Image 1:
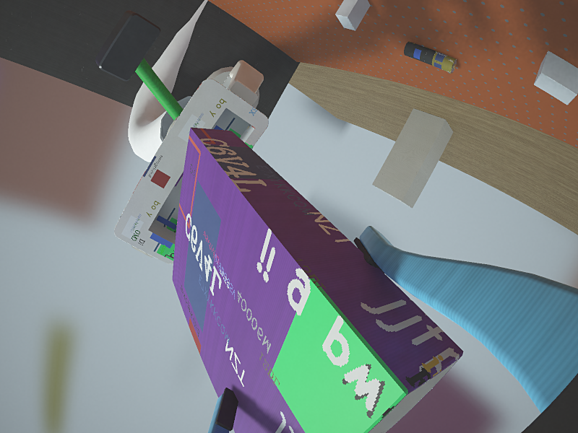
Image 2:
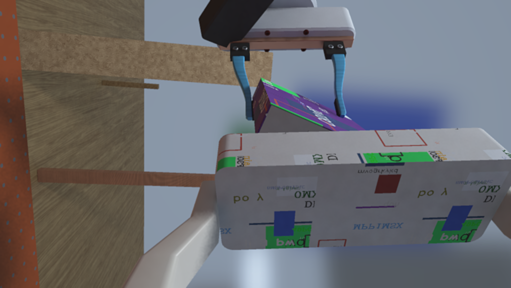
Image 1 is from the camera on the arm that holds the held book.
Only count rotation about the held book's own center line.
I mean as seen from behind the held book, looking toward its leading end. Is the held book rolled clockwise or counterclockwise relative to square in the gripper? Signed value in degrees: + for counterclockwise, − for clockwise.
25
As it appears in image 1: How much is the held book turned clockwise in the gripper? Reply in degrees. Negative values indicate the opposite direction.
-25
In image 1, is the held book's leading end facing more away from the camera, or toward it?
Away
